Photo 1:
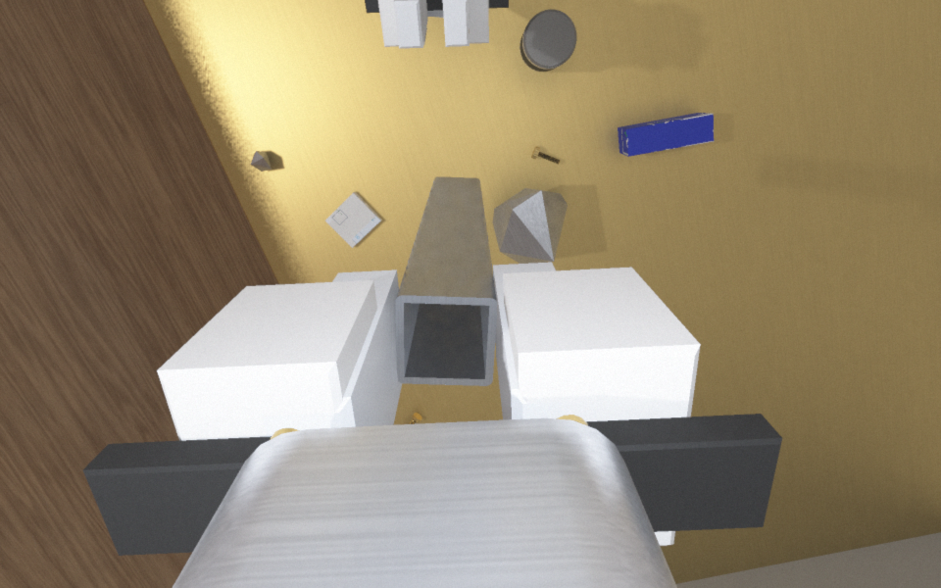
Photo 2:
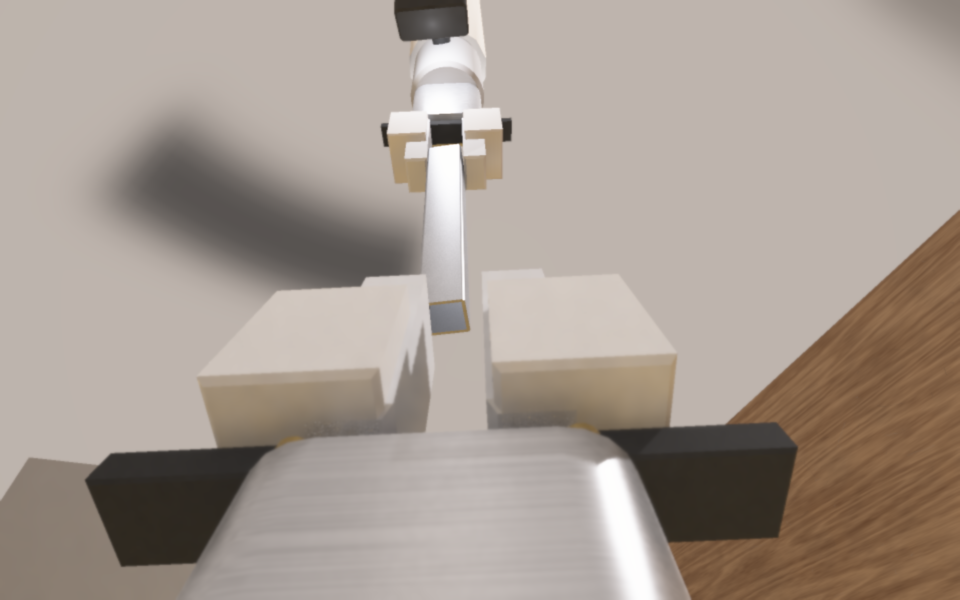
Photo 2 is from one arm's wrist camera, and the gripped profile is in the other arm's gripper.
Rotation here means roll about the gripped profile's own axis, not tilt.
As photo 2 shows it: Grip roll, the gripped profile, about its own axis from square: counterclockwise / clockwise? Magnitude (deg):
5 degrees counterclockwise
